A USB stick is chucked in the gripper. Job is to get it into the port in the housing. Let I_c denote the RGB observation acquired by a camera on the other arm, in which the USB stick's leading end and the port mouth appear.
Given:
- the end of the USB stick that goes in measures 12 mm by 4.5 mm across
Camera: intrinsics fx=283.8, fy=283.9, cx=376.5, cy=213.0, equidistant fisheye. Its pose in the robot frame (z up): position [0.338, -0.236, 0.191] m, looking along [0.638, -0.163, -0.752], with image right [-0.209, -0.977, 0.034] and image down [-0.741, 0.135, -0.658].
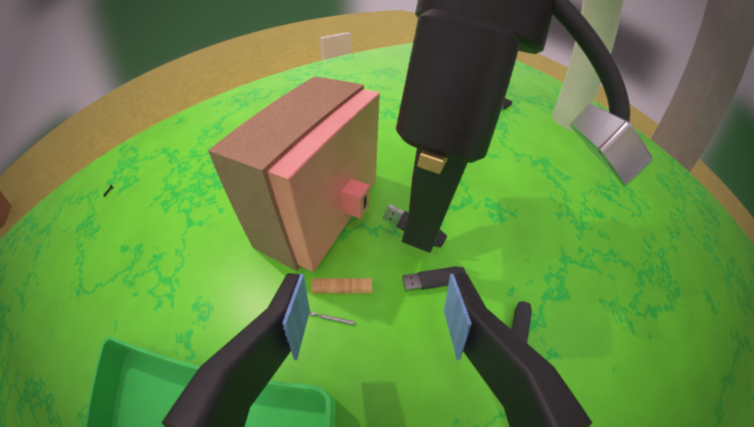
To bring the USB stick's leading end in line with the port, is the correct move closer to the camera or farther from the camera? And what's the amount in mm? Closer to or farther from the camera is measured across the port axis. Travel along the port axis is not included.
Can't tell exactly from this view: somewhere between 11.0 mm closer and 1.0 mm closer. A closer look or another angle would help.

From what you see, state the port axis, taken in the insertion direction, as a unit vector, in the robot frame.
[0.60, 0.80, 0.00]

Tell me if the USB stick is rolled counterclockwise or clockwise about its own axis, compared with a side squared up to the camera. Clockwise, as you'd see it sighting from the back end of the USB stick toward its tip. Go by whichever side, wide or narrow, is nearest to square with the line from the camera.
Counterclockwise

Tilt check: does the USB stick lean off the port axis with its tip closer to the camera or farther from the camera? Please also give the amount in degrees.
8.1° closer

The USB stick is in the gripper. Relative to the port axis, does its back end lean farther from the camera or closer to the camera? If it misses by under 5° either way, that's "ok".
Farther

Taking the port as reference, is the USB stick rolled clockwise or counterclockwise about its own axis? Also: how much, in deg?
Can't tell exactly from this view: probably between 26.0° clockwise and 3.0° counterclockwise. I'd look again from closer, or from another side.

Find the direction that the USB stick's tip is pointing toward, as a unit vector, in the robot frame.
[0.60, 0.78, 0.19]

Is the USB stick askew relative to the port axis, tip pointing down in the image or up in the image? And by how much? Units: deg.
7.8° up

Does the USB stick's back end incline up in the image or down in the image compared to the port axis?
Down
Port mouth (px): [365, 202]
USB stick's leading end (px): [385, 211]
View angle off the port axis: 72.4°
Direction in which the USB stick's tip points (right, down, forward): [-0.88, -0.46, 0.11]
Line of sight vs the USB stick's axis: 85.2°
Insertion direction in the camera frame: [-0.91, -0.33, 0.25]
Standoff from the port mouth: 16.8 mm
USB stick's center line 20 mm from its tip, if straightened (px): [411, 220]
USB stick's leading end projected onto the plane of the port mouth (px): [365, 203]
